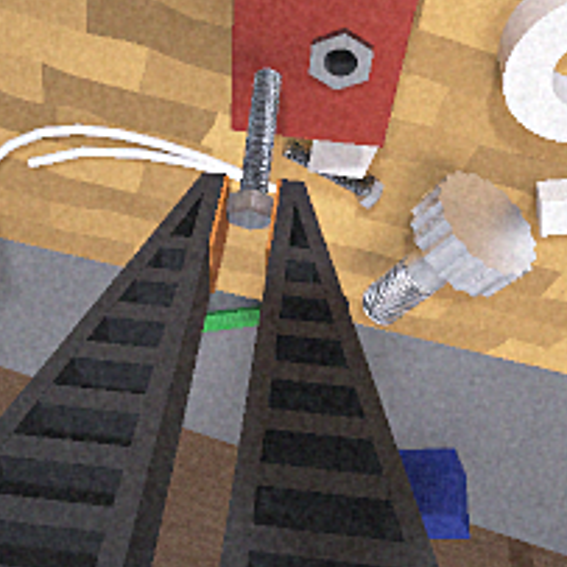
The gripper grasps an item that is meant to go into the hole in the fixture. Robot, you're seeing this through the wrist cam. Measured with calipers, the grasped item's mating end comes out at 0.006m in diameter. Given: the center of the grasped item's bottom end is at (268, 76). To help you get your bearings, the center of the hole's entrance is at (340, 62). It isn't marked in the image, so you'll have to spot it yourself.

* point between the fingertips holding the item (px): (253, 200)
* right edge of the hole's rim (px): (357, 64)
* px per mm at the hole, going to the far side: 3.7
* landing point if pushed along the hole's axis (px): (270, 66)
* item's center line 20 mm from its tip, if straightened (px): (257, 138)

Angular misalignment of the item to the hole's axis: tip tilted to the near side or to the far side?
near side

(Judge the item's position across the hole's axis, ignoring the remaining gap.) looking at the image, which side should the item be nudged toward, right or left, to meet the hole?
right

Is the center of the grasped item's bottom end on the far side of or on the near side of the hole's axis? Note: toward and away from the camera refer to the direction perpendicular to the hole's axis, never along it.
far side

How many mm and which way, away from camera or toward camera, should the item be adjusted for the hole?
3.2 mm toward the camera.
